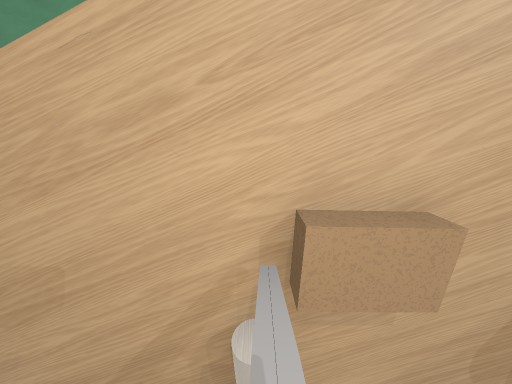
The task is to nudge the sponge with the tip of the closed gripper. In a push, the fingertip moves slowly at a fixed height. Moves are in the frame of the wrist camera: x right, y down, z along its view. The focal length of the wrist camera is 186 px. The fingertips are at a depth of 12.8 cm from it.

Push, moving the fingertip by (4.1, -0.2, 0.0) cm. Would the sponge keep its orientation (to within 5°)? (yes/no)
yes

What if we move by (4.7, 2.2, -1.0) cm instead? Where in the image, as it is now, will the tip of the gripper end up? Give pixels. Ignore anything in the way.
(343, 310)

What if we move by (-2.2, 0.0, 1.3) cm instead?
(237, 261)
